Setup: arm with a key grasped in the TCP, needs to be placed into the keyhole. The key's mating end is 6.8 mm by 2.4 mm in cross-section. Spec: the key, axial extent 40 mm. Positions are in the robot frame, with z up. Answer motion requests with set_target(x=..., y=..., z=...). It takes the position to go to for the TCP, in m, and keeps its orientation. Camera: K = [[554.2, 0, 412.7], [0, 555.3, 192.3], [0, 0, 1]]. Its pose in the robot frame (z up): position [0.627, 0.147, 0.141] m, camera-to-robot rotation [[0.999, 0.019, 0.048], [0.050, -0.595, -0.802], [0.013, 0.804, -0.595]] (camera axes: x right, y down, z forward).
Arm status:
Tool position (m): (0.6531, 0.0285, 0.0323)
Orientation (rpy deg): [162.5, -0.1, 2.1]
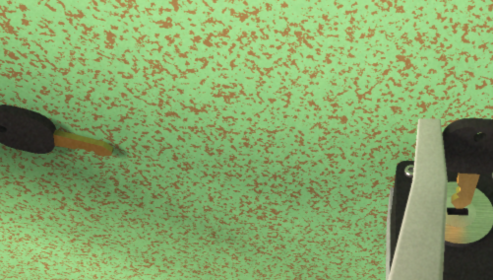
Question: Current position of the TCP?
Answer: (0.6531, 0.0285, 0.0323)

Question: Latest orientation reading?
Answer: [162.5, -0.1, 2.1]

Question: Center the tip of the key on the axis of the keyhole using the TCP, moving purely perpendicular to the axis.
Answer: set_target(x=0.6532, y=0.0285, z=0.0323)

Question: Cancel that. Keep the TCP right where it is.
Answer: set_target(x=0.6531, y=0.0285, z=0.0323)
